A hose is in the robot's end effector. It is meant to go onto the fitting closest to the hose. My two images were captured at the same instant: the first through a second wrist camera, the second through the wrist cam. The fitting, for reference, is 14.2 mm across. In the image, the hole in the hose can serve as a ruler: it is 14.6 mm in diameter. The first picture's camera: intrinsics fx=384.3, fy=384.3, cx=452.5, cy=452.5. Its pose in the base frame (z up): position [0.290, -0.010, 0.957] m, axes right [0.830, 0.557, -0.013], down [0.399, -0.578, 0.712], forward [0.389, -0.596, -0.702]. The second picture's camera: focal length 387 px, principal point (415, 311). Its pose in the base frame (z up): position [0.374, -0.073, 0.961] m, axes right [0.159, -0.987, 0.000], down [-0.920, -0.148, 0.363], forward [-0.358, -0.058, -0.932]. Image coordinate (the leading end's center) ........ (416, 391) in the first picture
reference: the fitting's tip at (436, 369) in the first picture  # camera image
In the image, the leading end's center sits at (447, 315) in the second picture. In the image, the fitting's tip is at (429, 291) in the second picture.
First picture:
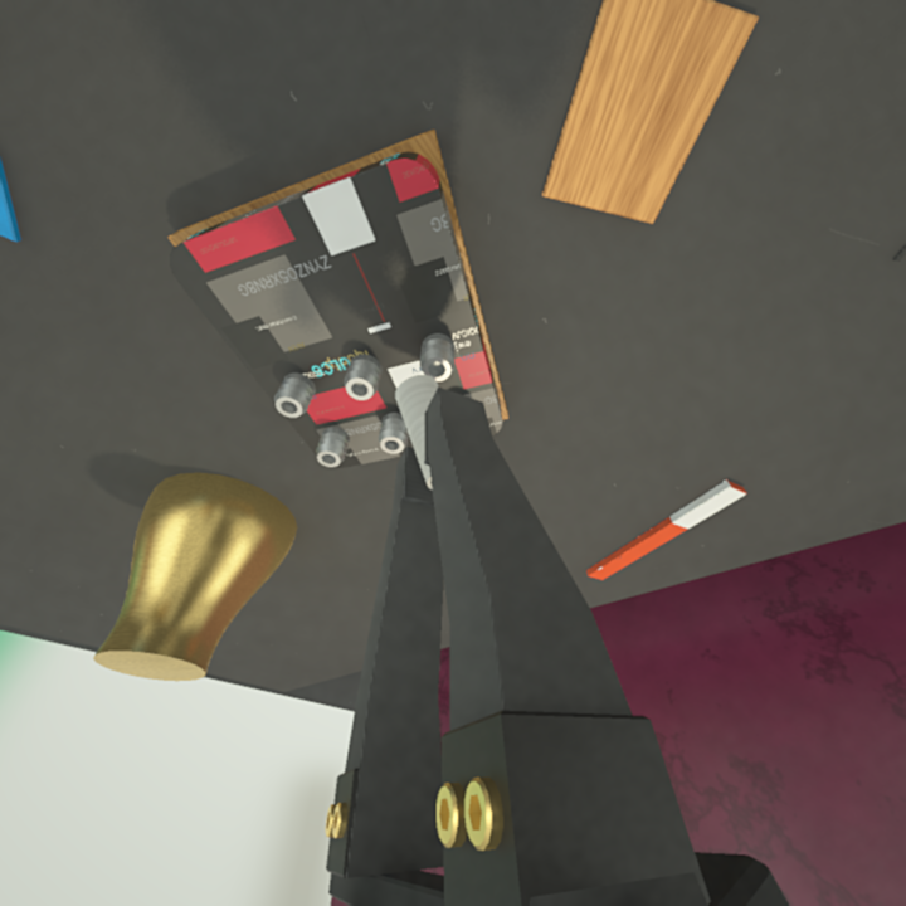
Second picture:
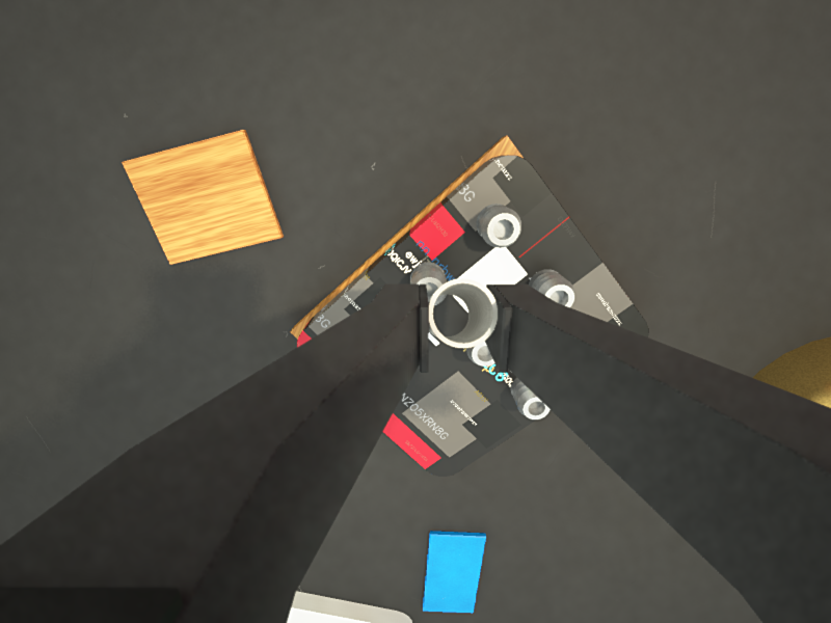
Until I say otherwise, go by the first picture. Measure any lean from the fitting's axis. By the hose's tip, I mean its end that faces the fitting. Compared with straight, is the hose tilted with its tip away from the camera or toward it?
It's tilted with its tip toward the camera.
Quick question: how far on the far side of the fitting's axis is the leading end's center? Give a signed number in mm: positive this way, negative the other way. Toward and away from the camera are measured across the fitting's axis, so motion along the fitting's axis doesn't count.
4.3
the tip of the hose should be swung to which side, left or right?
right
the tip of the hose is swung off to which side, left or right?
left
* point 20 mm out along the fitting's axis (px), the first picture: (434, 401)
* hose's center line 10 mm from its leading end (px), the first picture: (424, 409)
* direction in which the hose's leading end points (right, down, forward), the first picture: [-0.33, -0.78, 0.53]
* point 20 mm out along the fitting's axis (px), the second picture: (431, 311)
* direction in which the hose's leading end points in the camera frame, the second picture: [-0.01, 0.02, 1.00]
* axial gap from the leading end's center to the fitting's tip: 9.6 mm
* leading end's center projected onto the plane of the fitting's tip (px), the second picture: (445, 305)
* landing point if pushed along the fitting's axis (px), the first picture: (418, 376)
